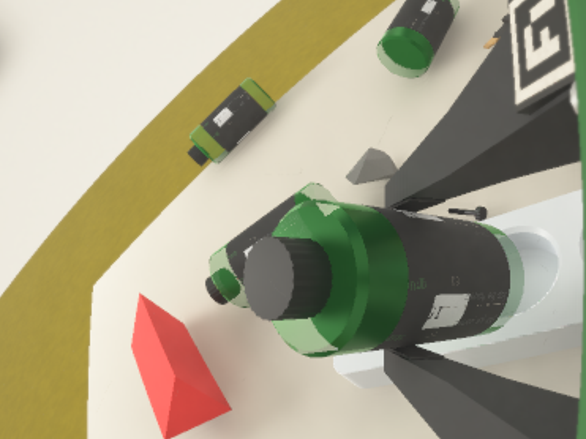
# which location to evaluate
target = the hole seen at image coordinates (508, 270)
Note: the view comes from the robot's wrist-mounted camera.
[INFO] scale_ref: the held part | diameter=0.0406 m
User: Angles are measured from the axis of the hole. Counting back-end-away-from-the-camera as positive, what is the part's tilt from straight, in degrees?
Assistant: -24 degrees
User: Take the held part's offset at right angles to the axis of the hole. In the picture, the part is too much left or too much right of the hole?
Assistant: Too much left
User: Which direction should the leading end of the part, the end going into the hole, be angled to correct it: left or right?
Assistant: left
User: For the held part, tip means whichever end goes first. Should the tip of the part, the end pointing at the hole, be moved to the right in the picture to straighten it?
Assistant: No
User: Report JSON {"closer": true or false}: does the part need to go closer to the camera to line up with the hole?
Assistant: {"closer": false}
